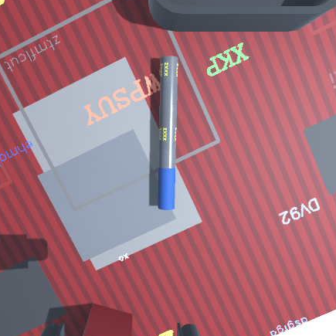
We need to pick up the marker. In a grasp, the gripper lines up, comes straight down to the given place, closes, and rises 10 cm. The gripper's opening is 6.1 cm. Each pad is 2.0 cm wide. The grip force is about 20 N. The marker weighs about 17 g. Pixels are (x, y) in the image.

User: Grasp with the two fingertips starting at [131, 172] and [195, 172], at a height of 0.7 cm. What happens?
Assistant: It's held firmly, and lifts cleanly.
